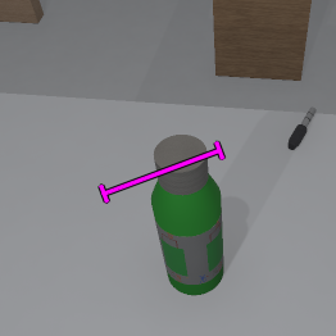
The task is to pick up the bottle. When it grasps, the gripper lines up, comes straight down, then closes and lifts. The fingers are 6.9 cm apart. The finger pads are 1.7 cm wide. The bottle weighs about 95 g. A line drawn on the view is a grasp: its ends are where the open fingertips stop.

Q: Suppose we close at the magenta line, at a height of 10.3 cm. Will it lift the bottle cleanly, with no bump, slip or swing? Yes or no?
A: Yes
